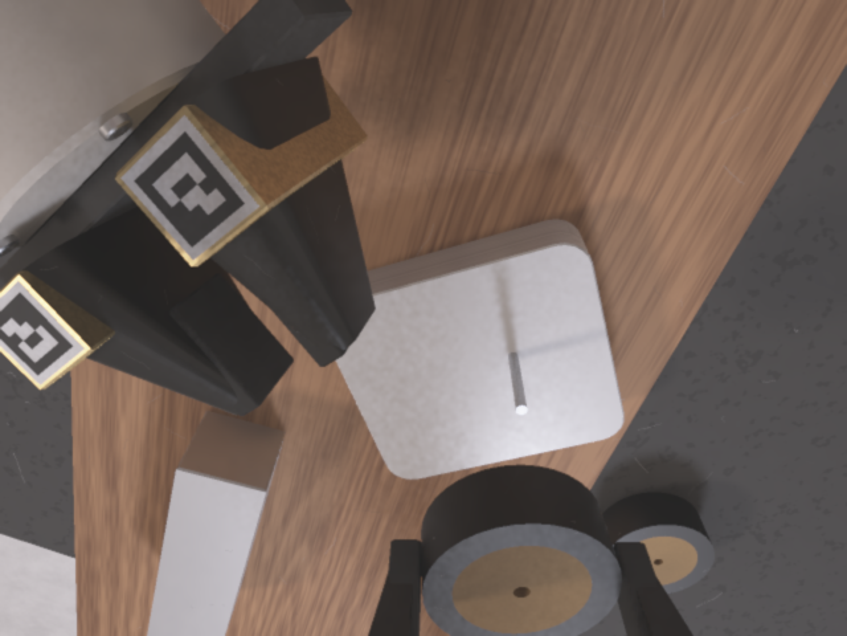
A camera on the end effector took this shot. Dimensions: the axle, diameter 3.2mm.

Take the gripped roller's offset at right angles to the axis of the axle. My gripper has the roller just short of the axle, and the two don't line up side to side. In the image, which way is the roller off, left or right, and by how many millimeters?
Left, 6.7 mm
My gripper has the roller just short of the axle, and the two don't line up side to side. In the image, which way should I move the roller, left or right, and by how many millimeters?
Right, 6.7 mm
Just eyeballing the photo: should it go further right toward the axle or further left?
It should go further right.
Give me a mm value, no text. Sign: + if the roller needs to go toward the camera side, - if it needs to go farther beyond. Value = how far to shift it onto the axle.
6.9
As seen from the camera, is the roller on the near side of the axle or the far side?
far
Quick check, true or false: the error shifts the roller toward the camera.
False
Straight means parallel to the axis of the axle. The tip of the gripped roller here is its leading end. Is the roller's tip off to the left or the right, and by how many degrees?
The left, 3°
